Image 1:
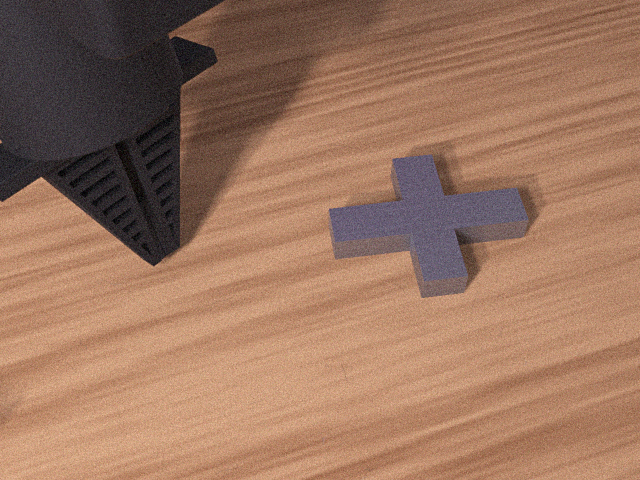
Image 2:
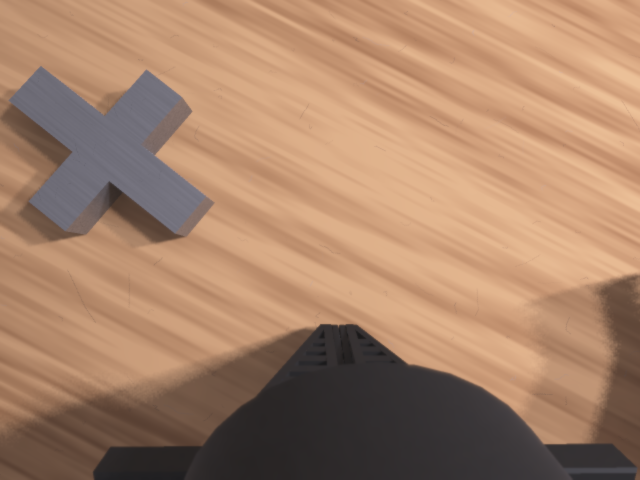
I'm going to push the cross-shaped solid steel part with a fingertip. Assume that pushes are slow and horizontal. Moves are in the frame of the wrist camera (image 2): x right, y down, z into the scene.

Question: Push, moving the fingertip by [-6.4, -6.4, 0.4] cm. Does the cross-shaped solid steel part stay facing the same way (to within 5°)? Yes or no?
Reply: No
